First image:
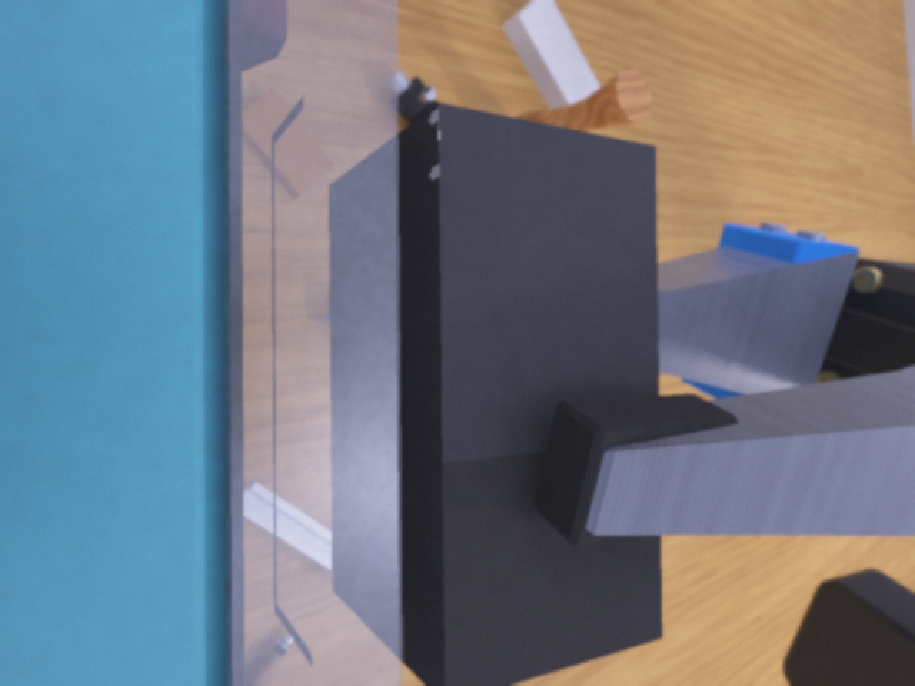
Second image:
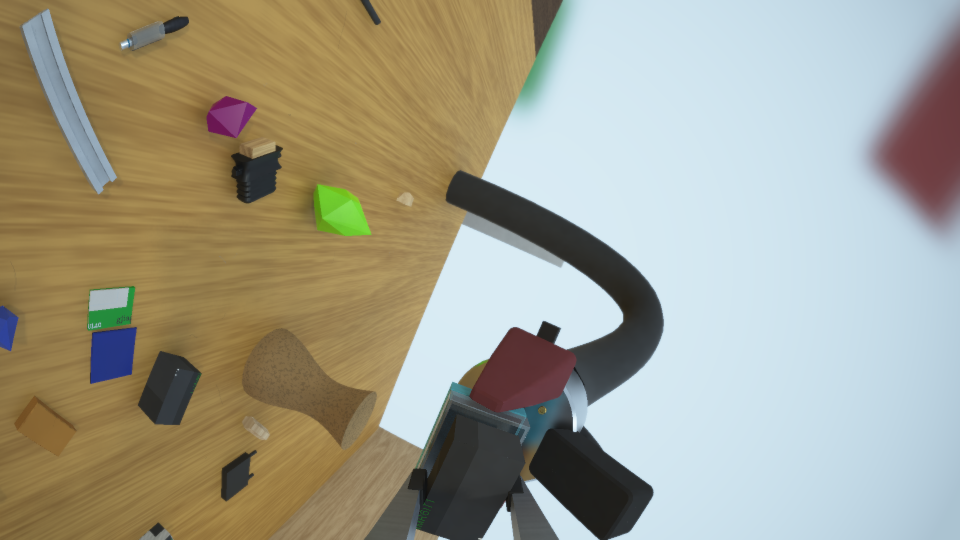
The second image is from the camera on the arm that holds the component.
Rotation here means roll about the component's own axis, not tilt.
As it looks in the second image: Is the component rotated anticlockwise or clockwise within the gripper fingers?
Clockwise
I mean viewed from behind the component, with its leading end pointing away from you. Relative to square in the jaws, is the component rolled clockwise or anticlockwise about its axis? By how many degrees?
20.2° clockwise
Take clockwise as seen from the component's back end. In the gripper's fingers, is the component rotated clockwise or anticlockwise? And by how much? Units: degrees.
20.2° clockwise
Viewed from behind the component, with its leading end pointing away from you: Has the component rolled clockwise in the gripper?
Yes
